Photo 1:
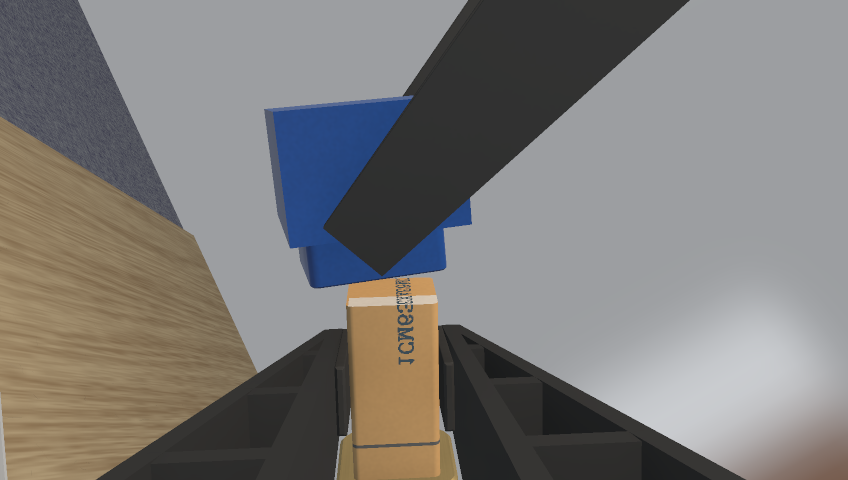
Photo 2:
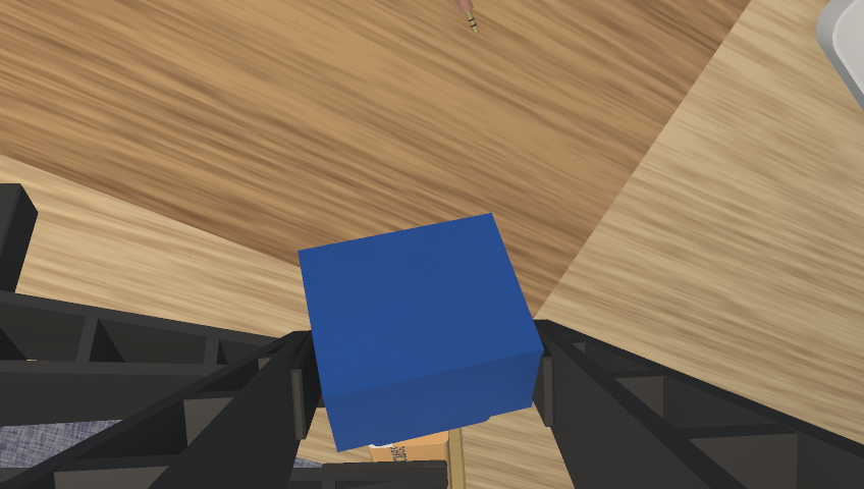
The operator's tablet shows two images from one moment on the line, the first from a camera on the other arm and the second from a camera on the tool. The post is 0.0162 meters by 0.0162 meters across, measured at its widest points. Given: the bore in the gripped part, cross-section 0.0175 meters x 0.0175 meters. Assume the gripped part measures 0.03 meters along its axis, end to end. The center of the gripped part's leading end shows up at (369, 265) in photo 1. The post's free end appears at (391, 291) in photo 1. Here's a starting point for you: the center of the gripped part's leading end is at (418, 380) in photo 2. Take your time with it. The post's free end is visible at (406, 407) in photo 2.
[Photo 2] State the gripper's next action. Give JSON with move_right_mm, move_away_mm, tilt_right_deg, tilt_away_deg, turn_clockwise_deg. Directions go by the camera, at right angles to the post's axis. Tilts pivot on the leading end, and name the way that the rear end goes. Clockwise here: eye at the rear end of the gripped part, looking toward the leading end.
{"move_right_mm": -3.3, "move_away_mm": -3.6, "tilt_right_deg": -3, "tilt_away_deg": -3, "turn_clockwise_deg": 11}
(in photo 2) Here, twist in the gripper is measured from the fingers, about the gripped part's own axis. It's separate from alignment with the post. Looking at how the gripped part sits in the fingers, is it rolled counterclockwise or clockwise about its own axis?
Counterclockwise
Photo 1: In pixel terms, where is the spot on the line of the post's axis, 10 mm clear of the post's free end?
(389, 238)
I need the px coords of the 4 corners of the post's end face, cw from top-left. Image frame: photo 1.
(349, 279), (432, 277), (438, 303), (345, 307)
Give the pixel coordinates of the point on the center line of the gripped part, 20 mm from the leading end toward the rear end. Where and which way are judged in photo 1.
(358, 158)
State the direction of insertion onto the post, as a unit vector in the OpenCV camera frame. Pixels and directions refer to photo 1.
[0.02, 0.97, 0.24]
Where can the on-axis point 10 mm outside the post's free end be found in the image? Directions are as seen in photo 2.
(403, 387)
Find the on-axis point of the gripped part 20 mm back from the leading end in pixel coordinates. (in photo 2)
(416, 328)
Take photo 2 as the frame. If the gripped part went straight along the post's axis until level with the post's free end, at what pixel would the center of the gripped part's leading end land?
(419, 388)
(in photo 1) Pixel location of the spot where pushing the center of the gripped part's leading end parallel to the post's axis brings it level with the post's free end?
(370, 287)
